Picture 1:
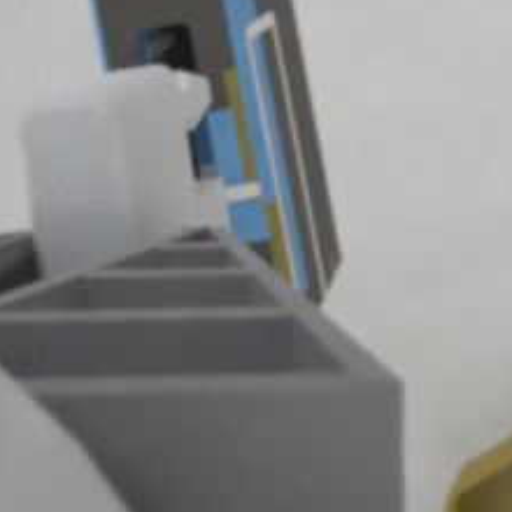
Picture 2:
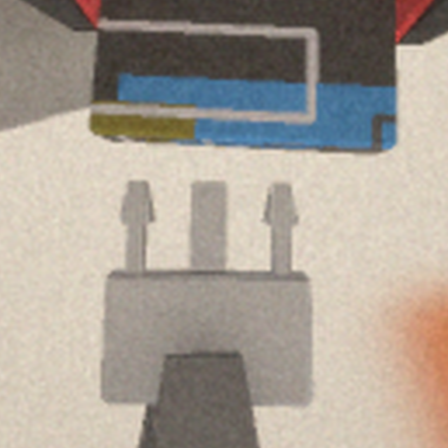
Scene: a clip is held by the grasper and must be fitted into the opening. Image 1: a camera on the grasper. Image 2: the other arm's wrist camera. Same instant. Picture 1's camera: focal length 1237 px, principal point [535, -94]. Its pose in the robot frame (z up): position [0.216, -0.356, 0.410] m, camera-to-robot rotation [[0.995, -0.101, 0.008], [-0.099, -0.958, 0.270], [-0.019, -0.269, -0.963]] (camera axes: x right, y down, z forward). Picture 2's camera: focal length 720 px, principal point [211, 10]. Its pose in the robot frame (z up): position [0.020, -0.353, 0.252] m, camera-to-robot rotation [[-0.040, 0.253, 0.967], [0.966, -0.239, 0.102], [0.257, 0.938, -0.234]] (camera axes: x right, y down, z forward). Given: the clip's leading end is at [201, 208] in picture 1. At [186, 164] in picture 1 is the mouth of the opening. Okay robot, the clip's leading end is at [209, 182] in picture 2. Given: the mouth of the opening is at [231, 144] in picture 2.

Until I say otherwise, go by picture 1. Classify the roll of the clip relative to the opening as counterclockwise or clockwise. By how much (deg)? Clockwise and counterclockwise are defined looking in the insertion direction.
Clockwise, 1.1°

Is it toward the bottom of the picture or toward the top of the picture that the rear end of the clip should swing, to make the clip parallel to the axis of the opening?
Down

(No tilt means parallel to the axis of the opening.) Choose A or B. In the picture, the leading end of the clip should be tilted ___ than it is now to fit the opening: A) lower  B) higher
B

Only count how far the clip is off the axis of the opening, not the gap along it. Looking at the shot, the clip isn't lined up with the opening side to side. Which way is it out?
Right

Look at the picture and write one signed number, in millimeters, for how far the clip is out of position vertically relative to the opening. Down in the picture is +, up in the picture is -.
+4 mm

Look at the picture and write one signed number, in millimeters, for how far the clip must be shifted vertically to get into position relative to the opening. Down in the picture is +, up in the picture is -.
-4 mm

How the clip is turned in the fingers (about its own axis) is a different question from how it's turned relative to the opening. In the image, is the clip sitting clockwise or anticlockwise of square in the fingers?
anticlockwise

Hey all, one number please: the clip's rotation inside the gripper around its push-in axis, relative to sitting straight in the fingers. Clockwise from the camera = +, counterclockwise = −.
-8.5°

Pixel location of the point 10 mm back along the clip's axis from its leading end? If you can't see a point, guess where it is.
[180, 228]

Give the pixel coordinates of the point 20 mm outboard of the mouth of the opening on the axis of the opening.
[140, 206]

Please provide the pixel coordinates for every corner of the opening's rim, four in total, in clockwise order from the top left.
[131, 31], [188, 21], [241, 296], [185, 306]

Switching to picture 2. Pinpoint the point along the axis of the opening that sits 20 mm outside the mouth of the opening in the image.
[227, 247]

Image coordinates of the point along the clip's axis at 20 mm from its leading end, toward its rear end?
[208, 285]

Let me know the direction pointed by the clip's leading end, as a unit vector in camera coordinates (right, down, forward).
[0.01, -0.97, 0.24]

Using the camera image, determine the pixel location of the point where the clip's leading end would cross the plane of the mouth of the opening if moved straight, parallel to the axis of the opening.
[211, 144]

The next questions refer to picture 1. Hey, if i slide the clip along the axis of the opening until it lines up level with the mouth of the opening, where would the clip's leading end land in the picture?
[216, 192]

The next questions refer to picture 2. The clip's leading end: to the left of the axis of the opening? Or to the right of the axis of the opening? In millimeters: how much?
Left, 4 mm

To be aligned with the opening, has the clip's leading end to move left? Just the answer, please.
No
